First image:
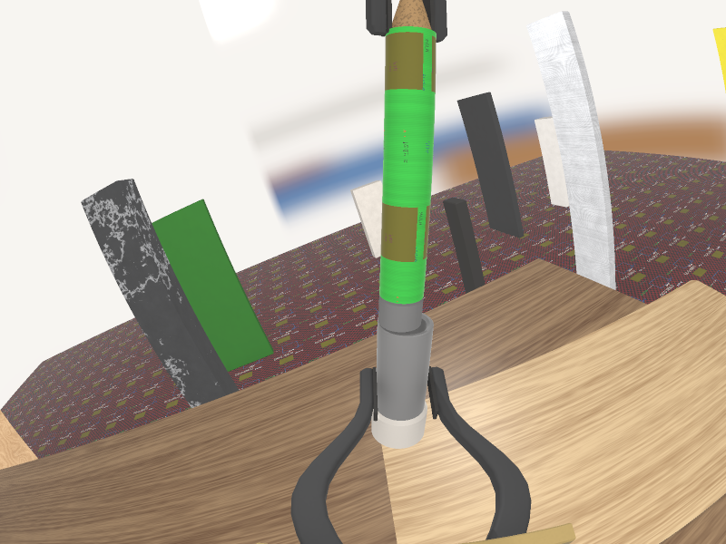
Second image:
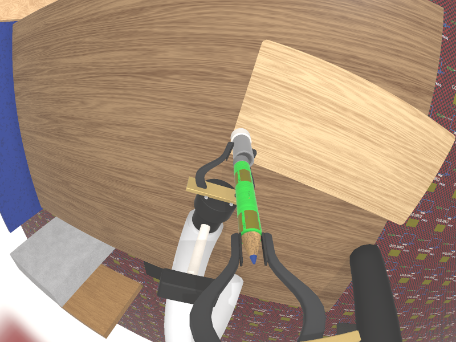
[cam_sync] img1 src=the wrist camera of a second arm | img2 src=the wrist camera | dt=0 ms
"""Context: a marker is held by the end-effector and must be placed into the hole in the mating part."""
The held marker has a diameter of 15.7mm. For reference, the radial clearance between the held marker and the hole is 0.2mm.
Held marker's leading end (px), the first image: [399, 323]
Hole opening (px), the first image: [405, 321]
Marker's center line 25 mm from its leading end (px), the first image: [403, 259]
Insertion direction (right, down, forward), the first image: [0.00, 0.93, 0.37]
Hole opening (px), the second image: [243, 160]
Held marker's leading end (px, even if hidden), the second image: [240, 161]
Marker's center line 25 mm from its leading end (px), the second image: [242, 175]
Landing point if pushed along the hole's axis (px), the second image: [240, 161]
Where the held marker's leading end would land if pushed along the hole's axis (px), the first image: [399, 324]
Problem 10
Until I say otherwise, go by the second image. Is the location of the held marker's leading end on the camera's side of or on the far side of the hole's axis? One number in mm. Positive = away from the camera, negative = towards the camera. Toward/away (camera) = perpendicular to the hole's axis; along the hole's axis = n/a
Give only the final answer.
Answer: 0.7
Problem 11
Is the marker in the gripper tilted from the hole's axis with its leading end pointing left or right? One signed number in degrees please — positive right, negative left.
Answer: -1
